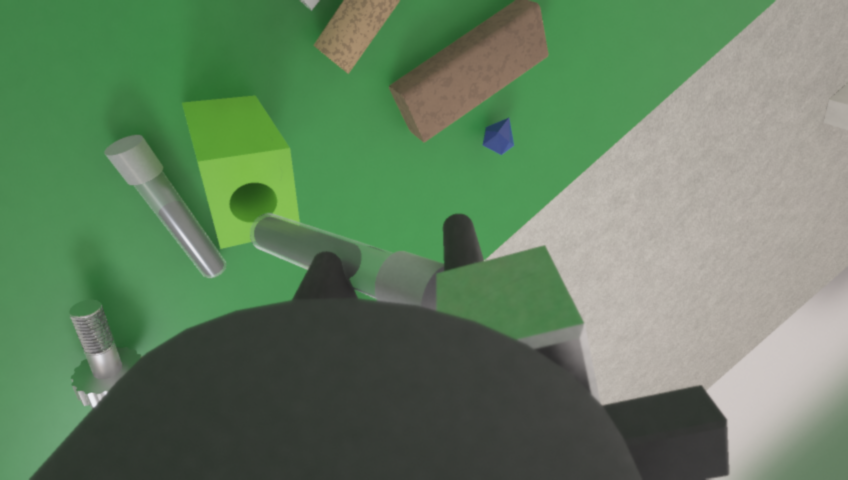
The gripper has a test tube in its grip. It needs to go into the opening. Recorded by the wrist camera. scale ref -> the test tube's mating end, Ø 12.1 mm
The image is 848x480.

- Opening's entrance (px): (253, 203)
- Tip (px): (265, 231)
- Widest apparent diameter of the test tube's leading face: 34 px
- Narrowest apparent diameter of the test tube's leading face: 29 px
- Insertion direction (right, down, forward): [-0.47, -0.54, 0.70]
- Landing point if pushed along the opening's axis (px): (254, 203)
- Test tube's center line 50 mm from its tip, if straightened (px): (311, 339)
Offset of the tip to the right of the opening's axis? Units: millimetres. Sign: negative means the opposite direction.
0.0
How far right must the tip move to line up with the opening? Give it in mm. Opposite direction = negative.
0.0
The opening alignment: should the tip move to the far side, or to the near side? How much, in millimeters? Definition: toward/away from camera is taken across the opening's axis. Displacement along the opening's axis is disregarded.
Near side, 0.1 mm
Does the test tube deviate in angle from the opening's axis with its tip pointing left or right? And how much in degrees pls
Left, 23.9 deg
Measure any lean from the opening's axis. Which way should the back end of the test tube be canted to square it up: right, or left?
It should be canted left.
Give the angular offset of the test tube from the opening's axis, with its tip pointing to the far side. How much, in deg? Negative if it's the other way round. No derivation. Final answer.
9.8
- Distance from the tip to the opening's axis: 0.1 mm
